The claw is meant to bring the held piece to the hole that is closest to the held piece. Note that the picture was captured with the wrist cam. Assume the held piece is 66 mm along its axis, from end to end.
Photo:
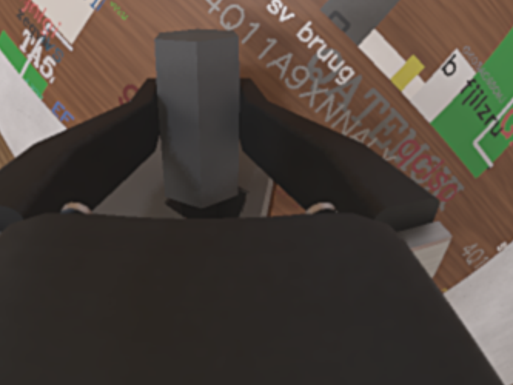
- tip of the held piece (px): [201, 185]
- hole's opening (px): [207, 198]
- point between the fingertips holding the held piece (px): [199, 101]
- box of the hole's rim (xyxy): [168, 177, 245, 222]
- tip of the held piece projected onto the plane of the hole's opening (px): [201, 189]
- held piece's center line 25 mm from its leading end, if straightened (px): [201, 134]
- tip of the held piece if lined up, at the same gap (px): [207, 193]
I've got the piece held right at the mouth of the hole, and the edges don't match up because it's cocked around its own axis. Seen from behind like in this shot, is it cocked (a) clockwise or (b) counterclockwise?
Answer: b
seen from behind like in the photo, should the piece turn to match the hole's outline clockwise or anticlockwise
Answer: clockwise
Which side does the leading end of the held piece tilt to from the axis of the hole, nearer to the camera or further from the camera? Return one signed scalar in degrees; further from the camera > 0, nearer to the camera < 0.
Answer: 0
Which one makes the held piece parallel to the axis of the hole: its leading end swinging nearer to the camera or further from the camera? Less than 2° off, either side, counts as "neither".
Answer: neither
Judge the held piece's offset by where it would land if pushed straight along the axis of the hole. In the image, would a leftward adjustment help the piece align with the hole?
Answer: No
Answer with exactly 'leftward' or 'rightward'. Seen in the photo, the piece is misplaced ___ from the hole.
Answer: leftward
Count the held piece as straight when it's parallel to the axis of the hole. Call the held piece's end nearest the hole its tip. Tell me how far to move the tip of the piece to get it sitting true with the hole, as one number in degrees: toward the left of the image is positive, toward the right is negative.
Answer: 2°
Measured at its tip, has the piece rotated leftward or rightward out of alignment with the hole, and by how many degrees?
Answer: Rightward, 2°
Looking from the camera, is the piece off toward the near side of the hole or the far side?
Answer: Far side
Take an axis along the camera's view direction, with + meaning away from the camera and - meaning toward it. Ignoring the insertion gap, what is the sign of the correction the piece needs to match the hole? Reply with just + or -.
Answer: -
